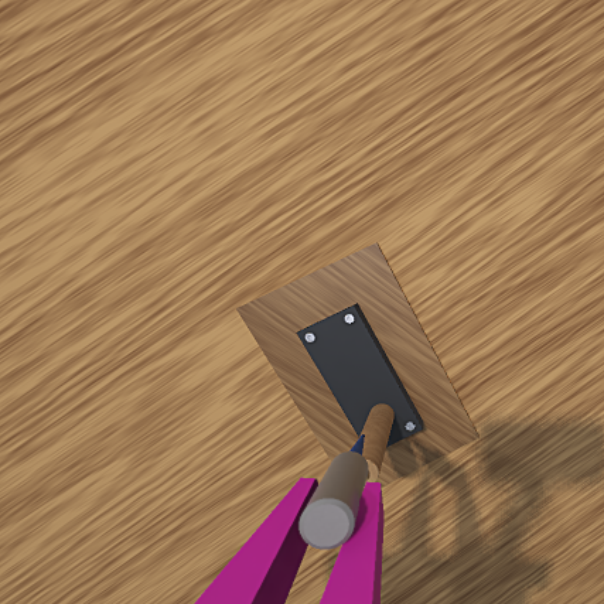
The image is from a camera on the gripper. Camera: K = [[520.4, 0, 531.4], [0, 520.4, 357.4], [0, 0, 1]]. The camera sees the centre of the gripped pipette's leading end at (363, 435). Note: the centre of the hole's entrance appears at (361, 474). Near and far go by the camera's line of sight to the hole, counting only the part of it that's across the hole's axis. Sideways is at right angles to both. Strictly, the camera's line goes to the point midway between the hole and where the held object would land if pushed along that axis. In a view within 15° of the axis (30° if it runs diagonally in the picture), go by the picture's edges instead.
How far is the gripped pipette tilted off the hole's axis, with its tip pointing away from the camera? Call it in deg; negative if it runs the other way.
9.4
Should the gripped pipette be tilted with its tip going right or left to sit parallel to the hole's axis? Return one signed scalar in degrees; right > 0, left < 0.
0.2
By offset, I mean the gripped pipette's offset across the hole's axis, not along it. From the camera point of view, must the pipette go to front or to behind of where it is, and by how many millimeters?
To behind, 20 mm
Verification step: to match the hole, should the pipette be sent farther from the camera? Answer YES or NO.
YES
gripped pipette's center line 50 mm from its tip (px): (350, 466)
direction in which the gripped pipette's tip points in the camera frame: [-0.24, -0.04, 0.97]
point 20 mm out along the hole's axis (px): (354, 495)
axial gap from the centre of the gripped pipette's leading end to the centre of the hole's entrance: 9 mm
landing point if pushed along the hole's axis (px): (366, 428)
